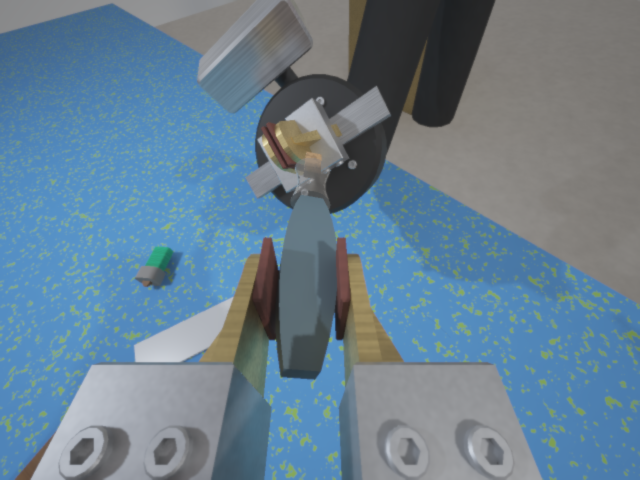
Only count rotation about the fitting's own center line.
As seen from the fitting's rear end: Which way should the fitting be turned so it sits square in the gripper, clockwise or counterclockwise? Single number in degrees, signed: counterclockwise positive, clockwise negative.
12
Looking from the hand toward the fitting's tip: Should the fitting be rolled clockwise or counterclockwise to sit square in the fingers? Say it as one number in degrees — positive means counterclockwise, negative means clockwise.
12
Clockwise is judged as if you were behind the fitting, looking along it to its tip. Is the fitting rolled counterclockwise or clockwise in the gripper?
clockwise
